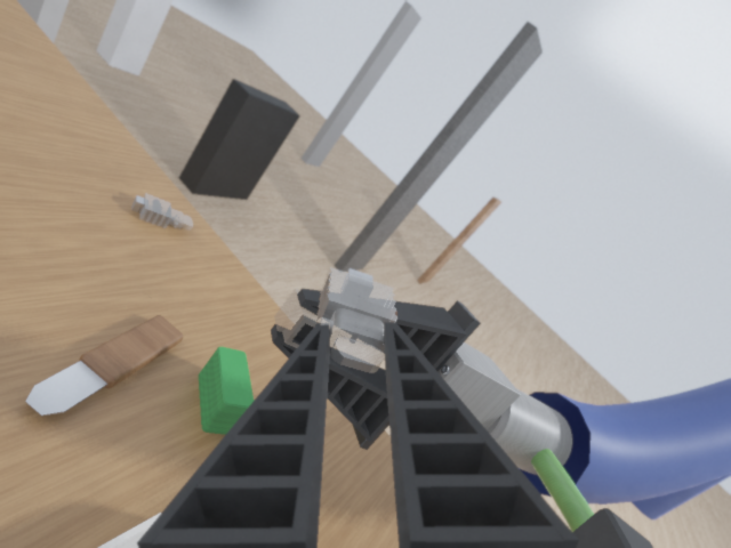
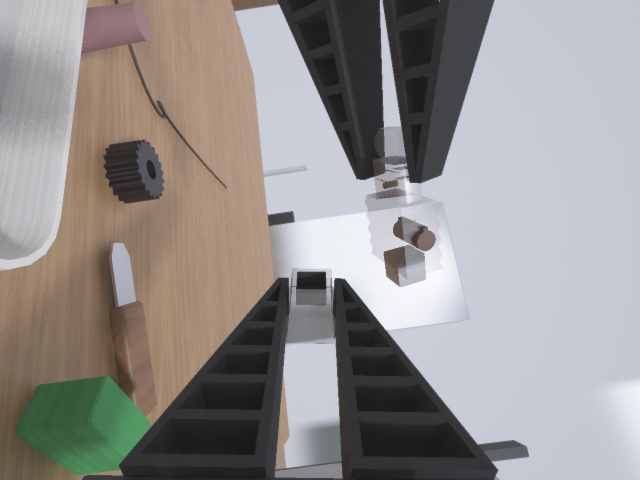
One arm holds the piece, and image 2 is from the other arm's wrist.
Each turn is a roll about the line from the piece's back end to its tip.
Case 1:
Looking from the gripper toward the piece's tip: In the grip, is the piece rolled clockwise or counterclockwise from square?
clockwise
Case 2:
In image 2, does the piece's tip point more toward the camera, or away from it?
away
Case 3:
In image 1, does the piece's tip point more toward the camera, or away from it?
away
